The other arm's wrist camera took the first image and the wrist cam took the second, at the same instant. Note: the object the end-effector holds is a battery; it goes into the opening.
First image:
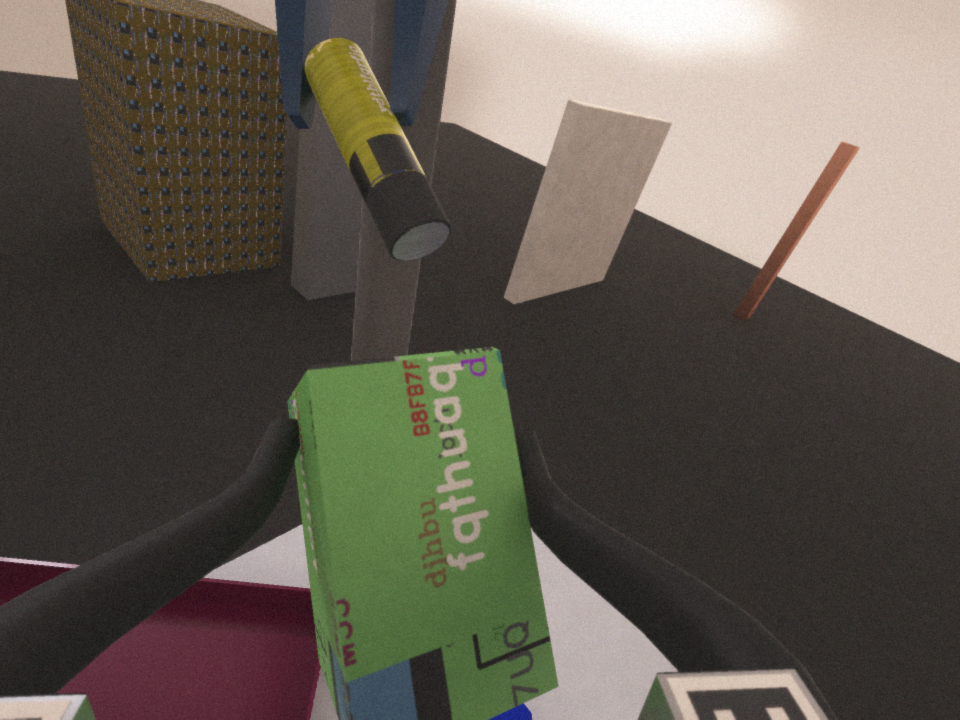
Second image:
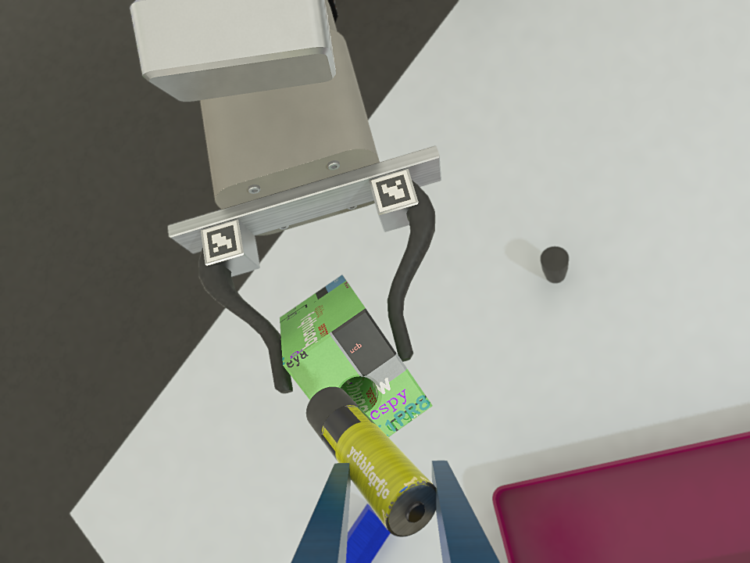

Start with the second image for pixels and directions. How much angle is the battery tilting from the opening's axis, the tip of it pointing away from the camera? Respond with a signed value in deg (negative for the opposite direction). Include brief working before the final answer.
Tip at (327, 407)
50 mm back along its center line: (413, 510)
If it were straight, that would be at (352, 509)
The difference has a component of 29.8 px away from the camera
At about 3.89 px/mm, that's 29.8 / 3.89 = 7.7 mm
Its tail end leans asin(7.7 / 50) = 9° that way, so its tip points toward the camera
=> -9

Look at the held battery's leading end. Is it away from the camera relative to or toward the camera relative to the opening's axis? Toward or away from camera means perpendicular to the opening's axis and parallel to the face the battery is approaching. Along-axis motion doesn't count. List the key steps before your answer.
The second image: tip at (327, 407), opening at (358, 397)
The first image: tip at (421, 242), opening at (389, 375)
Let g be the gap along the axis, d the offset away from the second image's camera, and s the offset to the right in the second image
s ≈ -11.0 mm
In the second image it looks -0.8 mm out along the axis: 0.44 g + 0.89 d + 0.06 s = -0.8
In the first image it looks 26.5 mm out along the axis: 0.99 g - 0.12 d = 26.5
Solving: g = 25.2 mm, d = -12.6 mm
=> Toward
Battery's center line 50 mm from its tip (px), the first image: (334, 65)
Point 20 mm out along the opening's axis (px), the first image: (376, 289)
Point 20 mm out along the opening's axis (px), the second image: (368, 422)
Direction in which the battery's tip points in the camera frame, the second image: [-0.47, -0.25, 0.85]
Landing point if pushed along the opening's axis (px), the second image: (319, 376)
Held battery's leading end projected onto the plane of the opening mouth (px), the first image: (440, 359)

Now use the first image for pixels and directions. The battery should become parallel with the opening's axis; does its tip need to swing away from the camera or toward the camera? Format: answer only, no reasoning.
Away

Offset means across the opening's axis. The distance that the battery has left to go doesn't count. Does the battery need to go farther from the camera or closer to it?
Farther from the camera, by 12.5 mm.

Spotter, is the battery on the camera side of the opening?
Yes
